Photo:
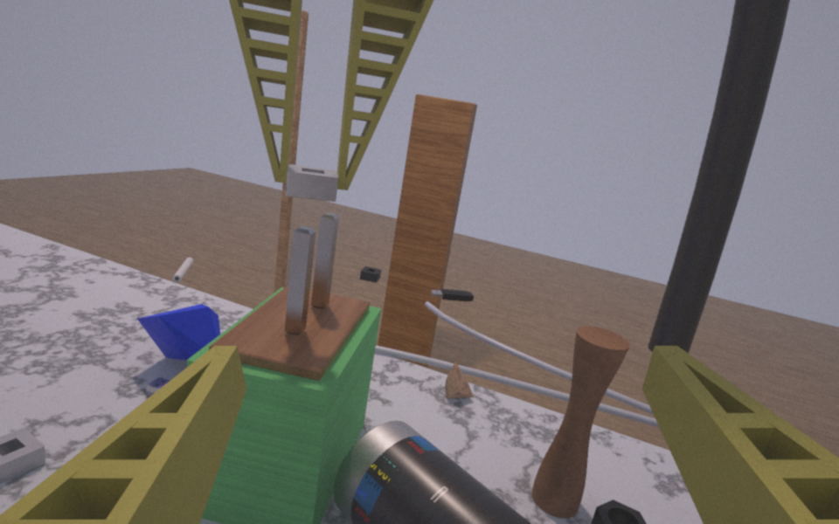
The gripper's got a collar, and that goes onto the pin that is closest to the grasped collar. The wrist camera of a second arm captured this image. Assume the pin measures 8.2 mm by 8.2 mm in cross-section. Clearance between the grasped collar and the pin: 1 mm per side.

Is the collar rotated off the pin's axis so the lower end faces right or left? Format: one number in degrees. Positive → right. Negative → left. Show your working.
Lower end at (310, 194)
10 mm back along its center line: (312, 173)
If it were straight, that would be at (312, 173)
The difference has a component of 0.0 px left
At about 2.21 px/mm, that's 0.0 / 2.21 = 0.0 mm
Its top leans asin(0.0 / 10) = 0° that way
So: 0
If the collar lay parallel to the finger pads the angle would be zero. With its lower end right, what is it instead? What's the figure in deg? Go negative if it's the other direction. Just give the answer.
0
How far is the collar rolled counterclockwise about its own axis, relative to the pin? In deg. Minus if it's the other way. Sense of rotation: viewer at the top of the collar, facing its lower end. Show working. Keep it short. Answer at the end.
Across its lower end, its midline runs from (286, 191) to (335, 197)
Matched to the pin, that would run from (288, 189) to (333, 198)
So it's rolled about 20° counterclockwise
So: 20
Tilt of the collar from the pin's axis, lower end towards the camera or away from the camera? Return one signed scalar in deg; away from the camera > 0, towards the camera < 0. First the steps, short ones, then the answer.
If it were straight, the collar would be seen about 79° from end-on
It's seen about 79° from end-on
Its top leans 79 - 79 = 0°
So: 0
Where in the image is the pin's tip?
(305, 227)
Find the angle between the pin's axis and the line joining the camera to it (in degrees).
75
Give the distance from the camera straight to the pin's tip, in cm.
24.6 cm
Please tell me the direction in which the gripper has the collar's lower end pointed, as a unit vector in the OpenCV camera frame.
[-0.16, 0.94, 0.29]
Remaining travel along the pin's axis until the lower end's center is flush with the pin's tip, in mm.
16.3 mm
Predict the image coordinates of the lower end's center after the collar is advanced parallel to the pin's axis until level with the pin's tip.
(307, 227)
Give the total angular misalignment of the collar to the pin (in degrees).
0
